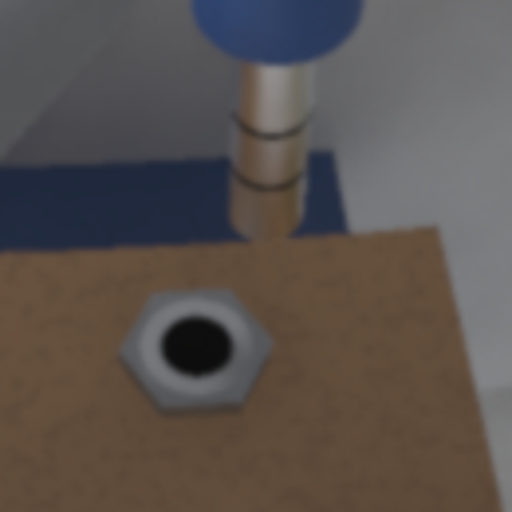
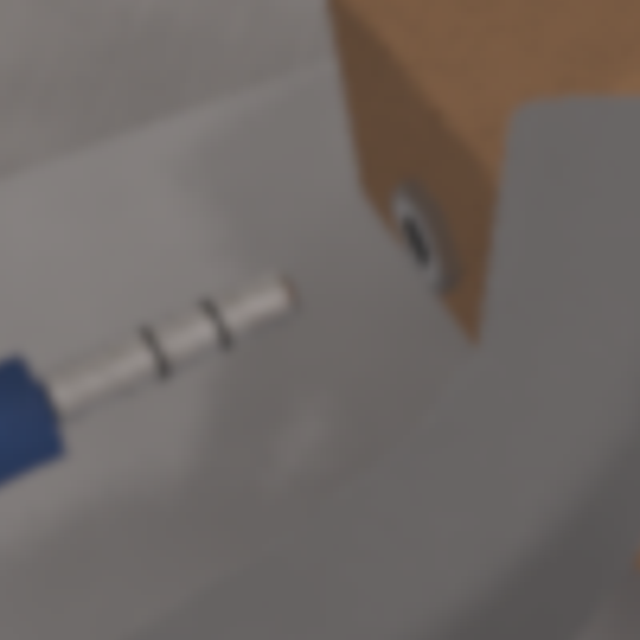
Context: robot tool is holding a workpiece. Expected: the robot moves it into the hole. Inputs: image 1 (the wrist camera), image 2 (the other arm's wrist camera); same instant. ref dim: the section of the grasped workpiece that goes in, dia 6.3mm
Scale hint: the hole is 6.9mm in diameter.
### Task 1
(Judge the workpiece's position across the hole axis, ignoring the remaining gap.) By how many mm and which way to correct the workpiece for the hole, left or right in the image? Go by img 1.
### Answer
4 mm left

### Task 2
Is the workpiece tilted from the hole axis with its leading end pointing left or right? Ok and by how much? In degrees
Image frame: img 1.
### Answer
Right, 3°

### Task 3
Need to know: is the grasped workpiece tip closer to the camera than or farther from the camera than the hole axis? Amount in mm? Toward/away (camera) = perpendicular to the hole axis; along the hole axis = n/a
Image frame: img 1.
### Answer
Farther, 6 mm

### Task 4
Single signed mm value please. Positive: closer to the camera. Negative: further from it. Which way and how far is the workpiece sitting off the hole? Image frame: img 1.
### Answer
-6

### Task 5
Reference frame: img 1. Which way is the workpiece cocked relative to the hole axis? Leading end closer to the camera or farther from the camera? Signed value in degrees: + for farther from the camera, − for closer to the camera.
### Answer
1
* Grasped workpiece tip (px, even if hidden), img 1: (265, 217)
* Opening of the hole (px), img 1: (196, 346)
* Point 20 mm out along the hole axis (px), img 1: (211, 235)
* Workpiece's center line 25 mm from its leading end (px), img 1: (275, 41)
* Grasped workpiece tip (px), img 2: (289, 291)
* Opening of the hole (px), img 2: (416, 241)
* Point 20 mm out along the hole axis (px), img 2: (254, 308)
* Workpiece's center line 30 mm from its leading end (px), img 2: (42, 404)
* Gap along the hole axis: 14 mm
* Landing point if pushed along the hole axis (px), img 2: (401, 245)
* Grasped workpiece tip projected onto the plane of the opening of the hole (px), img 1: (251, 296)
